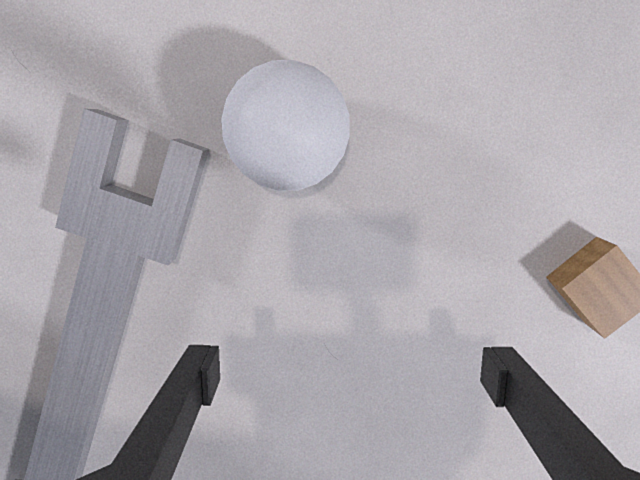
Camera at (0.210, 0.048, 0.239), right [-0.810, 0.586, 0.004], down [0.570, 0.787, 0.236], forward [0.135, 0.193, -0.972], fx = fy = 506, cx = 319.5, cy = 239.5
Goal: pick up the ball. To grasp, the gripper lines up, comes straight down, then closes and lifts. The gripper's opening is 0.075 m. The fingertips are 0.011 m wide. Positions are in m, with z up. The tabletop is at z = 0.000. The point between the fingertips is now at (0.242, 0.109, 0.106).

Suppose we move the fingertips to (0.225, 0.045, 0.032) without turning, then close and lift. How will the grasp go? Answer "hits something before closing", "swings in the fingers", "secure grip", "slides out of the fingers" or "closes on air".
secure grip

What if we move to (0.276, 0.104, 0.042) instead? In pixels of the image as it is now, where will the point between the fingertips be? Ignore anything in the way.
(268, 324)

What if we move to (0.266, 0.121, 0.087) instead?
(309, 398)

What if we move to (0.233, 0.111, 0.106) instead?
(380, 349)

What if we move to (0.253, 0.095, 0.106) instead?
(289, 347)

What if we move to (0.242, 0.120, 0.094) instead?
(367, 370)

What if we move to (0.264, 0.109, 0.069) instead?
(294, 344)

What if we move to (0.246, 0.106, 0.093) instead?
(331, 341)

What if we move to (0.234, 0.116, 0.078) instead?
(375, 325)
